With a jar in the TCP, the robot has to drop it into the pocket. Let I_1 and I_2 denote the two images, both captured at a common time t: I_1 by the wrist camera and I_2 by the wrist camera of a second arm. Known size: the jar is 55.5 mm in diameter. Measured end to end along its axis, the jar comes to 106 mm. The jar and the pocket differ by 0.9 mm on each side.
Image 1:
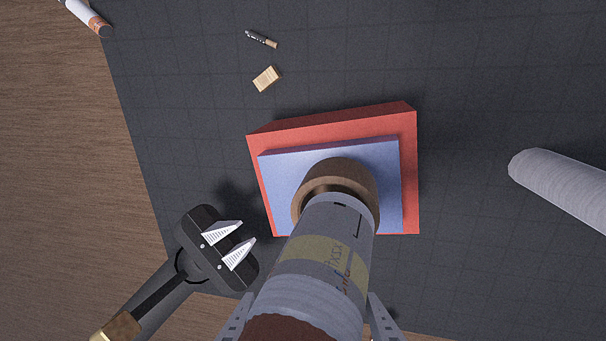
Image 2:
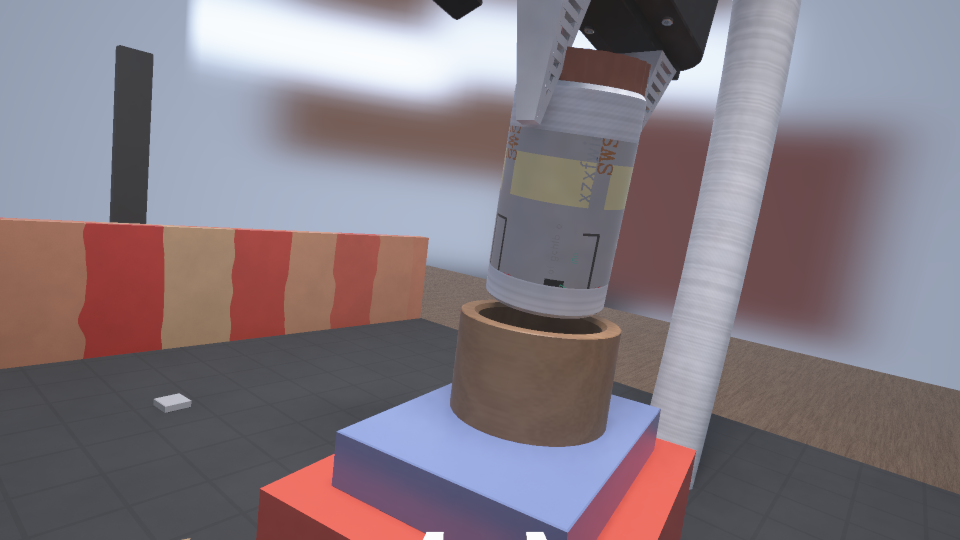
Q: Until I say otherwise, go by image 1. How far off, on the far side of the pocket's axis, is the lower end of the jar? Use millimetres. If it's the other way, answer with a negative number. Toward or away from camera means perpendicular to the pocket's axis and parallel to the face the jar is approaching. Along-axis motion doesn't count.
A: -3.1
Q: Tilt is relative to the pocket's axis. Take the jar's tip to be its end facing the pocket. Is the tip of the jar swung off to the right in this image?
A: Yes.
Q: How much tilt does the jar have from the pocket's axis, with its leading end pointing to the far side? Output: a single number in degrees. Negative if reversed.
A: -7
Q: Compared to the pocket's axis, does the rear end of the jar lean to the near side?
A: no
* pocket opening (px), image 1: [333, 217]
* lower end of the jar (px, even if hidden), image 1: [338, 220]
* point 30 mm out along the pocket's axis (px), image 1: [328, 240]
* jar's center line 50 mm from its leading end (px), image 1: [321, 272]
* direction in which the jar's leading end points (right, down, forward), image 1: [0.30, -0.47, 0.83]
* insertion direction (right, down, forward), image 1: [0.21, -0.38, 0.90]
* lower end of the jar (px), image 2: [543, 298]
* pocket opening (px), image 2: [540, 316]
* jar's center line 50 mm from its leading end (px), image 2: [562, 192]
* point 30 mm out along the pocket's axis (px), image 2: [549, 252]
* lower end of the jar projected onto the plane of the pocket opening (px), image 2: [541, 314]
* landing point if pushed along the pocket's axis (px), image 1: [339, 215]
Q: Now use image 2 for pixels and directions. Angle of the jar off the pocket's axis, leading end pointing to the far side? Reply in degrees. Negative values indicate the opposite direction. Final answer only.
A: 8
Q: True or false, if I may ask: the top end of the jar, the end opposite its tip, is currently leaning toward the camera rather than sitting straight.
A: True
